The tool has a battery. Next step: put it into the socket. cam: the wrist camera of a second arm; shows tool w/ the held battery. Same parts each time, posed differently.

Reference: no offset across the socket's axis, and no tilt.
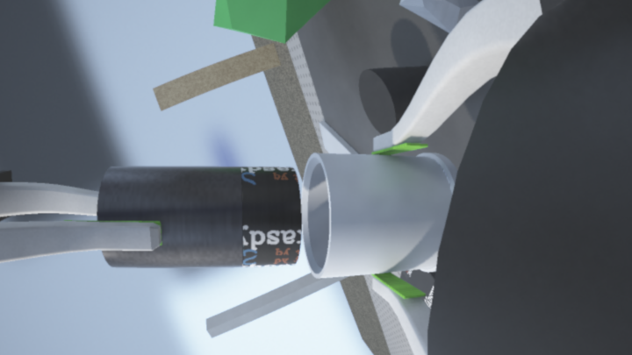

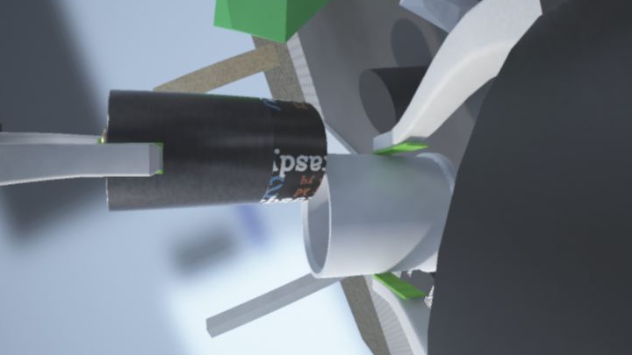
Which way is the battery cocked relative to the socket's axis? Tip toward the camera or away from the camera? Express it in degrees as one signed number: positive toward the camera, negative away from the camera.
-18

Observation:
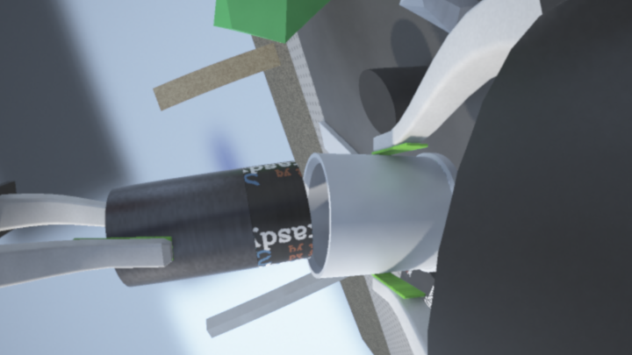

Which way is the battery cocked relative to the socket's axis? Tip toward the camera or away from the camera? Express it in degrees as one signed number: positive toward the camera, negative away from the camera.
2

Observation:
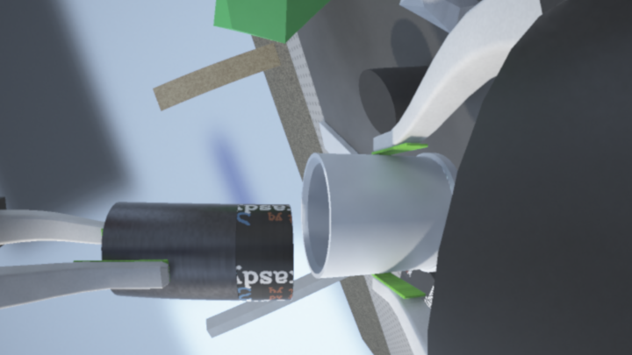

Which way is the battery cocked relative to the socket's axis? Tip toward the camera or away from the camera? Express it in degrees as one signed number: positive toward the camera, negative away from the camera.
5

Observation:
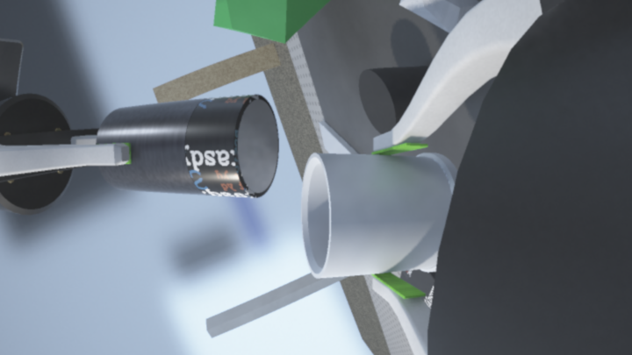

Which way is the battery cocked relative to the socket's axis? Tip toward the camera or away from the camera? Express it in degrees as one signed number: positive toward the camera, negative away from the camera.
30

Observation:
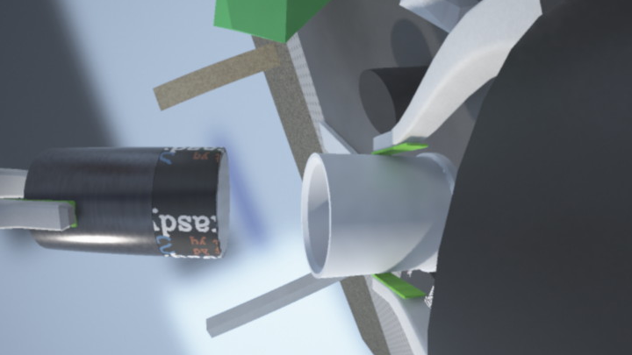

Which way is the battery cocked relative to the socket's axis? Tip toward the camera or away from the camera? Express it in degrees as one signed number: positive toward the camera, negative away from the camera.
7

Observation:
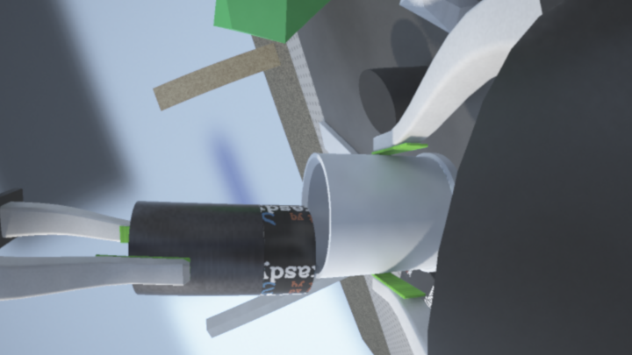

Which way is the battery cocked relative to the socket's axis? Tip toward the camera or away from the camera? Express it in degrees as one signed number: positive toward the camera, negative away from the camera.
-3

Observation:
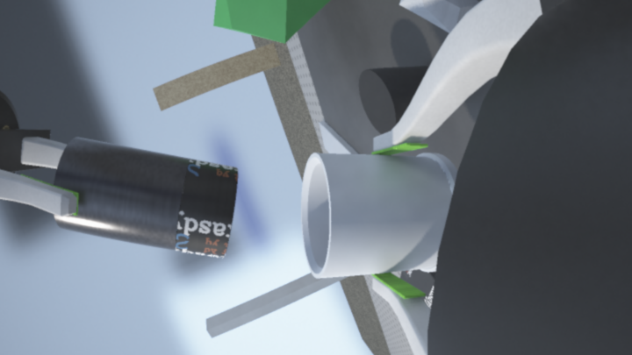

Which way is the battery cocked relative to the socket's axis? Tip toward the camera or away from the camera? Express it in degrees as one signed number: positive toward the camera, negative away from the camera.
-5
